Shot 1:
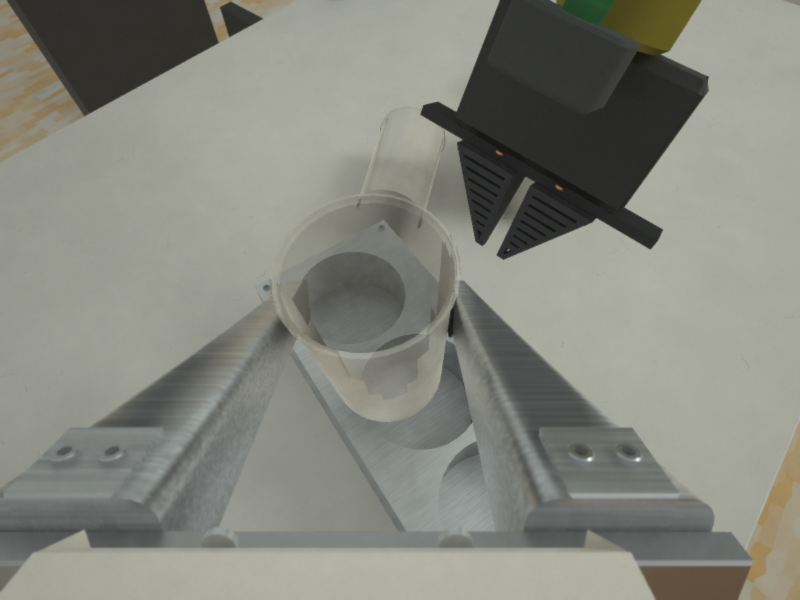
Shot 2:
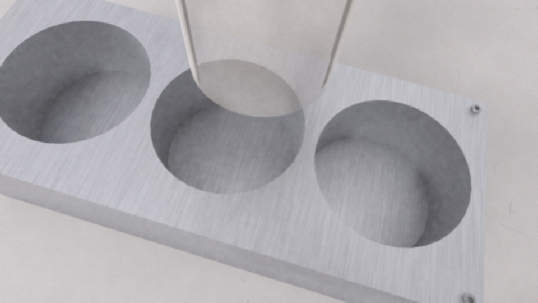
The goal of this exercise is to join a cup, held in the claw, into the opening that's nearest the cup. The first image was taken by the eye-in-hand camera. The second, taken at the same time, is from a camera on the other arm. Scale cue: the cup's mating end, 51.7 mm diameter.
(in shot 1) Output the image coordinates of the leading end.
[387, 367]
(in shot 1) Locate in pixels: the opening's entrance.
[419, 387]
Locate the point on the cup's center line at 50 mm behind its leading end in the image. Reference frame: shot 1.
[377, 325]
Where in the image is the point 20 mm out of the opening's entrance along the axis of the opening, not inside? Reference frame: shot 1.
[421, 373]
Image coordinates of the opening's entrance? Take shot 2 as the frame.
[228, 120]
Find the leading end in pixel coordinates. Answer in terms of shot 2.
[262, 58]
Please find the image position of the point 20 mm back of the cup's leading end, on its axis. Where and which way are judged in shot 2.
[264, 12]
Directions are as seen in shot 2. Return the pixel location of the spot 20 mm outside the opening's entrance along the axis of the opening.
[226, 93]
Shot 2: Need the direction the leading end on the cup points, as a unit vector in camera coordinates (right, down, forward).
[-0.05, 0.50, 0.86]
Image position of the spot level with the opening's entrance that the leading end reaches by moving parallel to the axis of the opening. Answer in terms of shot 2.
[259, 100]
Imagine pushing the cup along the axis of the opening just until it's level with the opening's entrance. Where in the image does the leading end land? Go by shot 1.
[388, 387]
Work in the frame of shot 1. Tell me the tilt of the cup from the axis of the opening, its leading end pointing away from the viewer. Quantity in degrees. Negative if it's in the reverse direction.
4.4
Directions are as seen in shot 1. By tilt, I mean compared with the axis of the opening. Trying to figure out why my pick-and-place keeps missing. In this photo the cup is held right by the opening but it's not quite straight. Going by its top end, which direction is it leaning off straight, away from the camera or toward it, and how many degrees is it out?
Toward the camera, 4.4°
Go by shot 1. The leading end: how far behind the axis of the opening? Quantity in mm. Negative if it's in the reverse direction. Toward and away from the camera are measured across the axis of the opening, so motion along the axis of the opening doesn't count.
-0.4
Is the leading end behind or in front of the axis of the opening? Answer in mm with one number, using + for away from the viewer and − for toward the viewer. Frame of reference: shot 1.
-0.4
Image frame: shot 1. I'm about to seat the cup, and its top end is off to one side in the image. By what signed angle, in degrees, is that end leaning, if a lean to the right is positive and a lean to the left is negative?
-2.8°
